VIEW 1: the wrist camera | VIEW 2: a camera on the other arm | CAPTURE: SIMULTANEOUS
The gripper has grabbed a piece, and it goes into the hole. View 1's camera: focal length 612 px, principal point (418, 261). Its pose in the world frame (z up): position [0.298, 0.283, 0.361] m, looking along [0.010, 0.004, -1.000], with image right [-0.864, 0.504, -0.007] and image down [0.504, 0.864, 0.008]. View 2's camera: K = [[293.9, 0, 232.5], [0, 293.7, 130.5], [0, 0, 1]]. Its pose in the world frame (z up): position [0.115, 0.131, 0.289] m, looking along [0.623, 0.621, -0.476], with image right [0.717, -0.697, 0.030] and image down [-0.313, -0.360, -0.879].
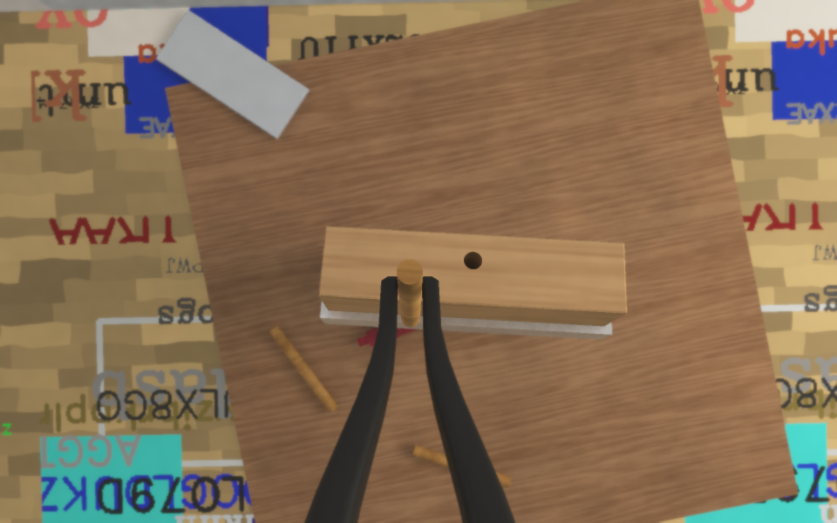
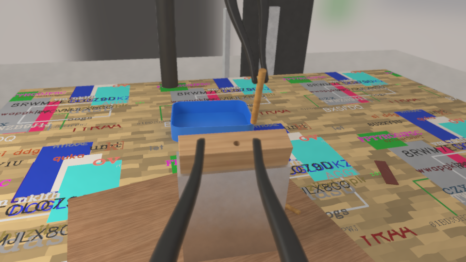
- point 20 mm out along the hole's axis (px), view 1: (479, 243)
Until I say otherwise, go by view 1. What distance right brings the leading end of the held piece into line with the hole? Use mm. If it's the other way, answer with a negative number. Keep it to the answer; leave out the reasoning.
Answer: 21.5
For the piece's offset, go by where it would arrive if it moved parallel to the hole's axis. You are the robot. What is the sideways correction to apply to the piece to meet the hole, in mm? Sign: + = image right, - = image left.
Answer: +21.5 mm
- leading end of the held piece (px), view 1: (410, 318)
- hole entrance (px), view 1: (473, 260)
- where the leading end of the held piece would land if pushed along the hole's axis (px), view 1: (410, 320)
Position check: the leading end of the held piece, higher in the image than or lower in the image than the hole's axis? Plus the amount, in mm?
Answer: lower, 21.1 mm
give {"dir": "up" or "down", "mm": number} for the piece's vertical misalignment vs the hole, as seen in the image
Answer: {"dir": "down", "mm": 21.1}
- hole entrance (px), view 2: (236, 143)
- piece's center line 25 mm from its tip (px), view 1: (410, 302)
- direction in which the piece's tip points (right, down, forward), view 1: [-0.01, 0.27, 0.96]
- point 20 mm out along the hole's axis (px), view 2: (238, 127)
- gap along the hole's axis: 4.6 mm
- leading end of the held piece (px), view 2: (253, 122)
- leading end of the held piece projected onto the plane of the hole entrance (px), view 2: (252, 125)
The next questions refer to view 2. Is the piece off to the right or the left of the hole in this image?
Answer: The right
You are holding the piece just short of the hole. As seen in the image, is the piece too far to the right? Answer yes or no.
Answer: Yes
